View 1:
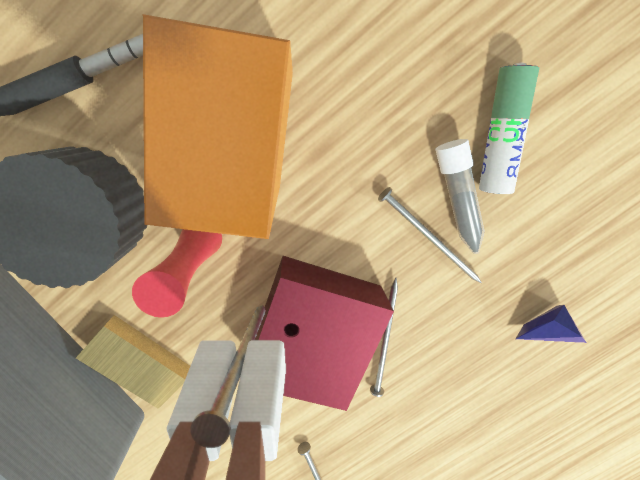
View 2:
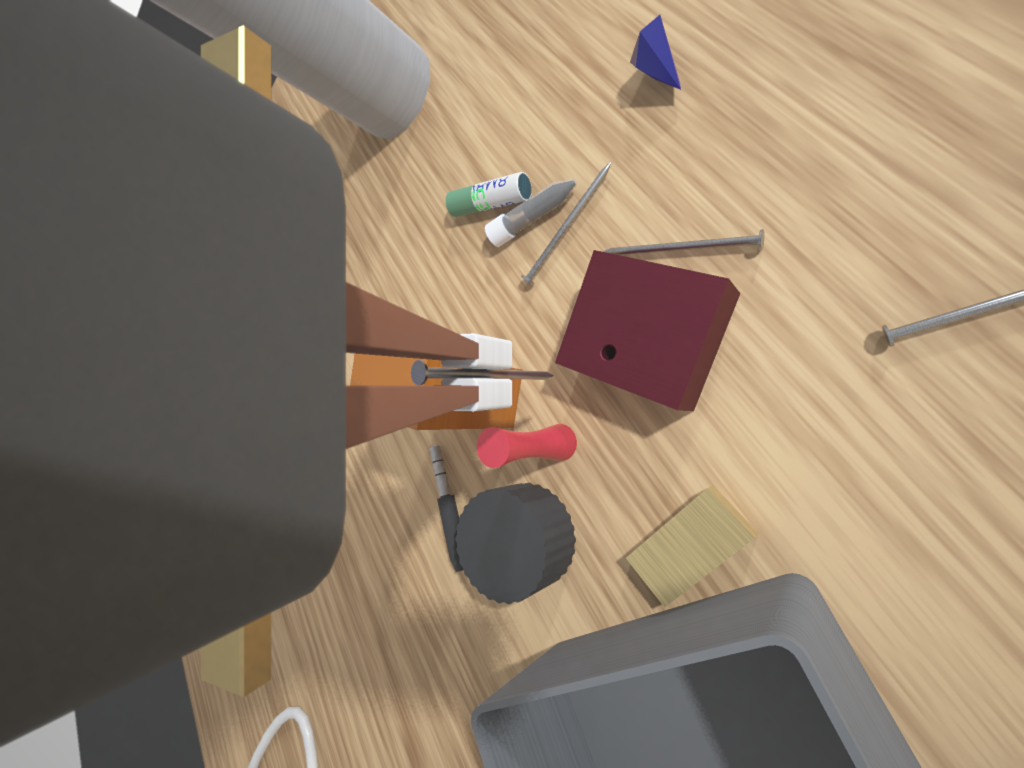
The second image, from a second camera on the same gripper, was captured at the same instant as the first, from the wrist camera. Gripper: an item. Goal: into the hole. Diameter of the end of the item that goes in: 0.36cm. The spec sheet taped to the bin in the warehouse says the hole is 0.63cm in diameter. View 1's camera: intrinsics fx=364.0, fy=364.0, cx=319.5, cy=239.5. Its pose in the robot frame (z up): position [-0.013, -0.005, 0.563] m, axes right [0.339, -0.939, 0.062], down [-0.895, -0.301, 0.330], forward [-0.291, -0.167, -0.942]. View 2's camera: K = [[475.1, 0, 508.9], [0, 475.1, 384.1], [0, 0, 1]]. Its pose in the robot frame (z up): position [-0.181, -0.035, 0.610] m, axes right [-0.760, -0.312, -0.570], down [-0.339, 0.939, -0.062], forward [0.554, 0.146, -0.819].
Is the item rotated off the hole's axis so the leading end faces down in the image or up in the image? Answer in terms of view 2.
Up
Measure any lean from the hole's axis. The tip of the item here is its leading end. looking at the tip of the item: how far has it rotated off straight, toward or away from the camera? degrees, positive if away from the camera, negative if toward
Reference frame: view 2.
-7°
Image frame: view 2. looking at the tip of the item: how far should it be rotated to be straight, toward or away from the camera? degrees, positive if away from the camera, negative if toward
+7°
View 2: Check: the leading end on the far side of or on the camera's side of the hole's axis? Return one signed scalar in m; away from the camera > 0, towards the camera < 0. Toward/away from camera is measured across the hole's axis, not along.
0.016
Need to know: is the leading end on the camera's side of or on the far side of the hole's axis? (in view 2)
Far side
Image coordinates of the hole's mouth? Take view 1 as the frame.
(291, 330)
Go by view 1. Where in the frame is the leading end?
(262, 305)
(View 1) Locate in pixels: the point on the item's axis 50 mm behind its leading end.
(231, 378)
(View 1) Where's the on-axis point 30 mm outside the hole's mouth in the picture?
(290, 377)
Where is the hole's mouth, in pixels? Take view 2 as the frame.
(608, 352)
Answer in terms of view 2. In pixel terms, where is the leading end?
(553, 375)
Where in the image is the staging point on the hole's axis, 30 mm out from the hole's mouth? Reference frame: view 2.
(575, 342)
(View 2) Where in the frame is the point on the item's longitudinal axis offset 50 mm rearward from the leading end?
(462, 373)
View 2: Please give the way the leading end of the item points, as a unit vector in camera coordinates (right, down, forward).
[0.68, 0.00, 0.73]
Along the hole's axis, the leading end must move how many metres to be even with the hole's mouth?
0.012 m
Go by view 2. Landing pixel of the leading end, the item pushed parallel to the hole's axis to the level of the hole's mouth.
(566, 377)
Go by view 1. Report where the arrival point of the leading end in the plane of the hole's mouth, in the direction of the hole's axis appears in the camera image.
(265, 291)
